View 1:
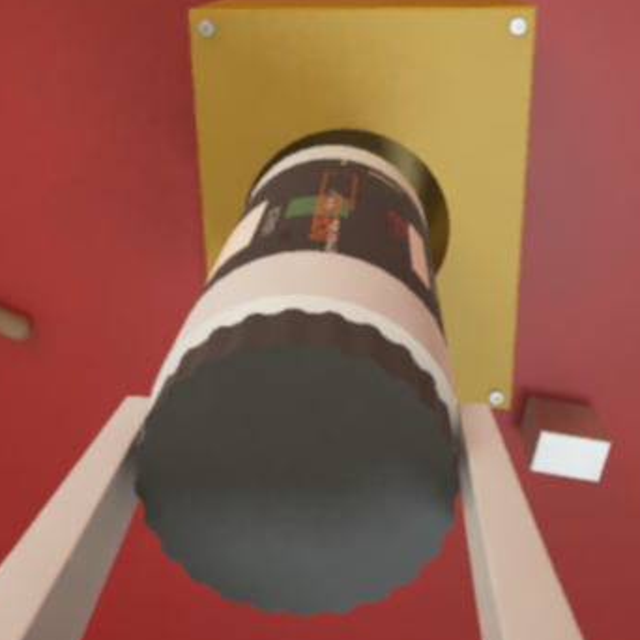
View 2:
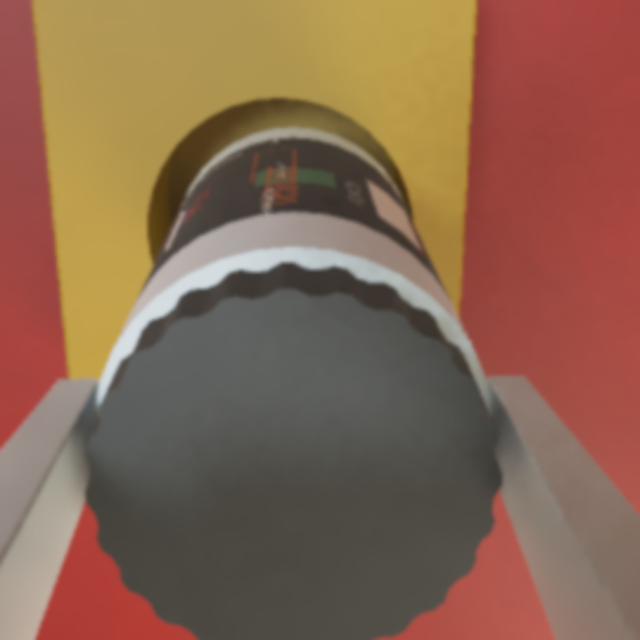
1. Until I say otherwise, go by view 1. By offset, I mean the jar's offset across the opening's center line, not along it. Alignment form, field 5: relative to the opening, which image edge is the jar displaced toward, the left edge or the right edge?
Left edge
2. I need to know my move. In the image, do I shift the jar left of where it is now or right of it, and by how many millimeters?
Right of it, 3.4 mm
